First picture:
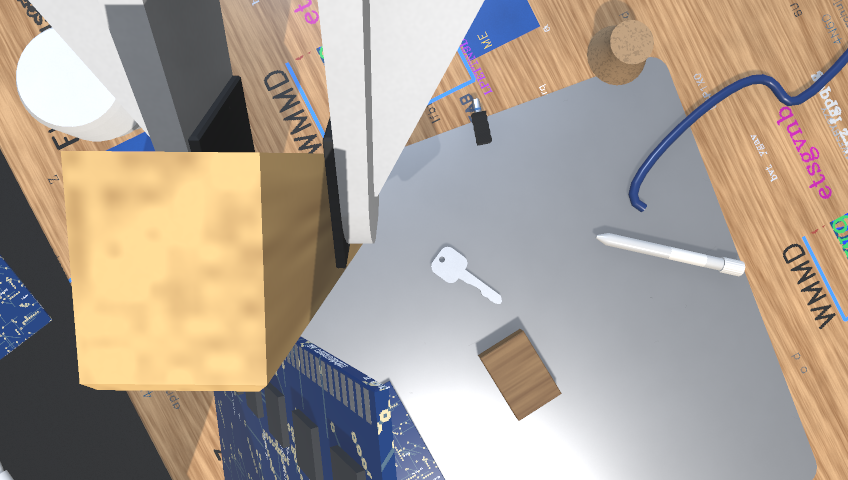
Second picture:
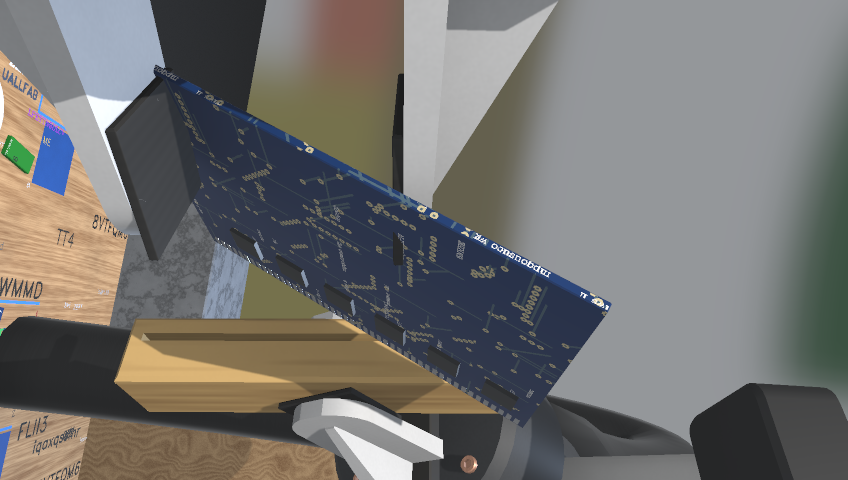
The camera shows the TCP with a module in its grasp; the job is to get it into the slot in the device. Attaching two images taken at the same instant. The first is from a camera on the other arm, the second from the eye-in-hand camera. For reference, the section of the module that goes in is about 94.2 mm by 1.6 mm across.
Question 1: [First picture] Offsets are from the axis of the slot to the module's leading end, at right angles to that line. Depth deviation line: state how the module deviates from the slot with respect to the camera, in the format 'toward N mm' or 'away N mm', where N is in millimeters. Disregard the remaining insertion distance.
toward 8.1 mm

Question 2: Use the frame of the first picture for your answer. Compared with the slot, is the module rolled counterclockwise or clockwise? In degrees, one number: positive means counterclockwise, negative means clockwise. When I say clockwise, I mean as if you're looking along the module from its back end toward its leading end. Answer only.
-31

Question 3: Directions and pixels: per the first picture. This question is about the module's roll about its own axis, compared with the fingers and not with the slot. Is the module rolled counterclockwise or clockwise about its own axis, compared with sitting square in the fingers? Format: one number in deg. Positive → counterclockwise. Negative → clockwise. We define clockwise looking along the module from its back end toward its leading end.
-31

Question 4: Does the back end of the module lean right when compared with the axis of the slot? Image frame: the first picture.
yes

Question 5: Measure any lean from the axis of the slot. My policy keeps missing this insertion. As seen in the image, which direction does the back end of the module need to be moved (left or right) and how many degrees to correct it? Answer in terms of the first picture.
Left, 4 degrees

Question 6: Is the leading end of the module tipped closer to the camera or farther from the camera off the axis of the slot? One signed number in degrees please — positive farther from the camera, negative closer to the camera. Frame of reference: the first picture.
3

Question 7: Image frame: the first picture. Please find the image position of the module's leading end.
(255, 312)

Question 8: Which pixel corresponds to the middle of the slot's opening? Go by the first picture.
(278, 279)

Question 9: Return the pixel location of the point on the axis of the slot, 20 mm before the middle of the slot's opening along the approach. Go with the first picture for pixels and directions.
(281, 383)

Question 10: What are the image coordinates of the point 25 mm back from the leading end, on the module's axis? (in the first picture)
(271, 453)

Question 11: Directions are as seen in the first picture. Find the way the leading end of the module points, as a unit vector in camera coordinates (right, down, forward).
[-0.08, -0.99, -0.11]

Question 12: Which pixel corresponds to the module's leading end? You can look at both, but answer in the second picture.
(357, 324)

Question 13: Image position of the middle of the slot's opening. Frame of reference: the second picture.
(324, 337)

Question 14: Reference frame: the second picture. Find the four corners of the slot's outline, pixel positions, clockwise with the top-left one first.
(150, 333), (501, 334), (501, 341), (148, 340)

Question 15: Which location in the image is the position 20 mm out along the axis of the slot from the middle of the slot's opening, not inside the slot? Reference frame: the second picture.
(311, 298)

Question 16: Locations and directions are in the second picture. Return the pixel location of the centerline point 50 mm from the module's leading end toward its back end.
(336, 217)

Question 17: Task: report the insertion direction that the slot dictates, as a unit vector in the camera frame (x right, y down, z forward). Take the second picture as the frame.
[0.01, 0.59, 0.81]

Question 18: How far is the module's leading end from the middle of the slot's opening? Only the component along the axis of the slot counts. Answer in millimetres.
3.8 mm

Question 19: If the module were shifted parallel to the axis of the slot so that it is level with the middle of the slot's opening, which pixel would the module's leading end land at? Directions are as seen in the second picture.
(359, 331)

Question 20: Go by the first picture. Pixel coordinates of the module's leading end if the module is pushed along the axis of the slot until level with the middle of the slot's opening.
(254, 290)
